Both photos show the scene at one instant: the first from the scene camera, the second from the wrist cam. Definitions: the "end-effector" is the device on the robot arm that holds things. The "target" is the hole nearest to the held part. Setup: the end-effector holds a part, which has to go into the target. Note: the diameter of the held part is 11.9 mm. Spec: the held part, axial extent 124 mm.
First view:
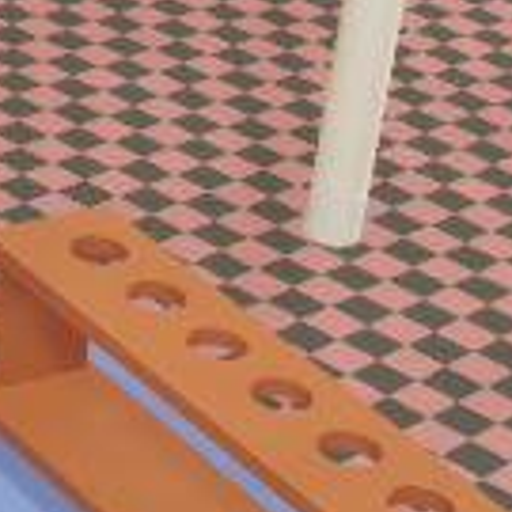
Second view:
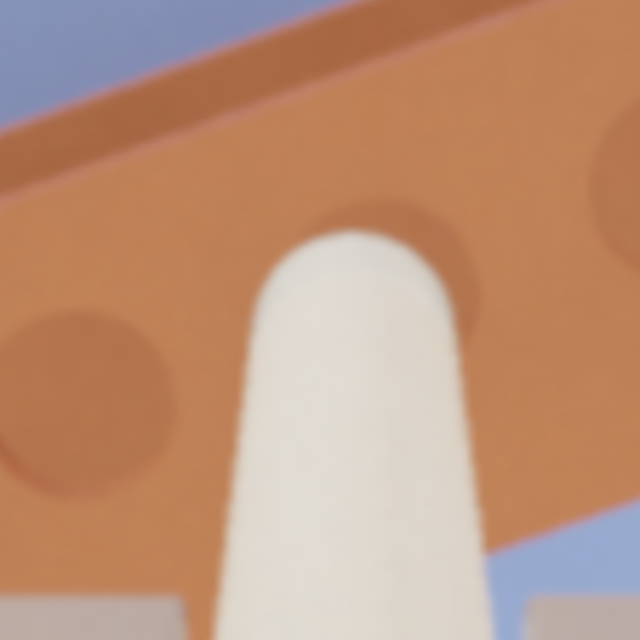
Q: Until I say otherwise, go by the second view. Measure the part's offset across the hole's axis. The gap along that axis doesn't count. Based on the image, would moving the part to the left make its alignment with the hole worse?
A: Yes

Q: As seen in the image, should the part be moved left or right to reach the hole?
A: Right

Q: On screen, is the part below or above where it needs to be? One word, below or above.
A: above

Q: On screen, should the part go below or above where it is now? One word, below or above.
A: below

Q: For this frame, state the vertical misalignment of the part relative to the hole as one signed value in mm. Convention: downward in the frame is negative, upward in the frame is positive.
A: +5.4 mm
